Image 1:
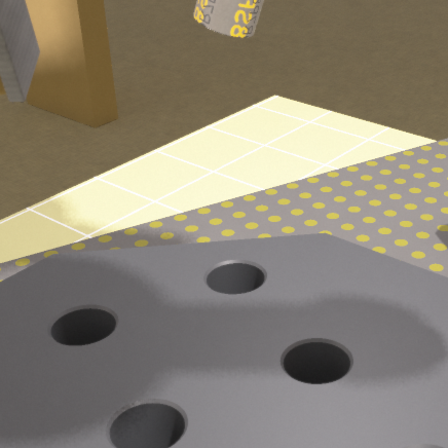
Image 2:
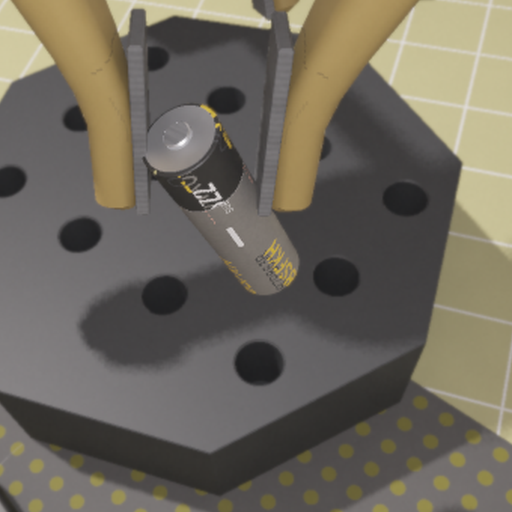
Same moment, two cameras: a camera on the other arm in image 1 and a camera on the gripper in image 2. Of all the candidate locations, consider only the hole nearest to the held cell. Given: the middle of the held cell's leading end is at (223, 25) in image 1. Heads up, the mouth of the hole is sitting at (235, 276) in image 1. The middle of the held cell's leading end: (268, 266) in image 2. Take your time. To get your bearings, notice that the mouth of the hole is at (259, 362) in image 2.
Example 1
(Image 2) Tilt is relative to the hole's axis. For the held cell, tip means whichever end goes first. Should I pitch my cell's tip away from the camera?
No.

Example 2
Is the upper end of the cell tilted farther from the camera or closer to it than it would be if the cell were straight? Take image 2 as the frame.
closer

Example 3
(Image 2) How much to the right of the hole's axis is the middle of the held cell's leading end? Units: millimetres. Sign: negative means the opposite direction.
3

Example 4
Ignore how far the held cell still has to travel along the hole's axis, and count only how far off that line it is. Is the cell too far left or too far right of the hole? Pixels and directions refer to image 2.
right

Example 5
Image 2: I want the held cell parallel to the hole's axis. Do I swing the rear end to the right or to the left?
Right

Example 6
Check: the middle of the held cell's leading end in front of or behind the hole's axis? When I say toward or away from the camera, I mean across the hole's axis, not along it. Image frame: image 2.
In front

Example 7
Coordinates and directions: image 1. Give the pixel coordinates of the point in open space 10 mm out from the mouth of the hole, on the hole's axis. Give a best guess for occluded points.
(233, 243)

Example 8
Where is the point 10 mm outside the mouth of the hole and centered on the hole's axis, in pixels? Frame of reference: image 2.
(258, 347)

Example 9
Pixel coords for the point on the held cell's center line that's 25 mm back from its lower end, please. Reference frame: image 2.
(230, 212)

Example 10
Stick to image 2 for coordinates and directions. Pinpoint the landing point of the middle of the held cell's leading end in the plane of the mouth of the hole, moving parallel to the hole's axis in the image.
(268, 381)

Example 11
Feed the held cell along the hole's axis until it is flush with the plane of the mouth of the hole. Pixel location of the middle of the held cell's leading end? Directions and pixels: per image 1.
(236, 261)
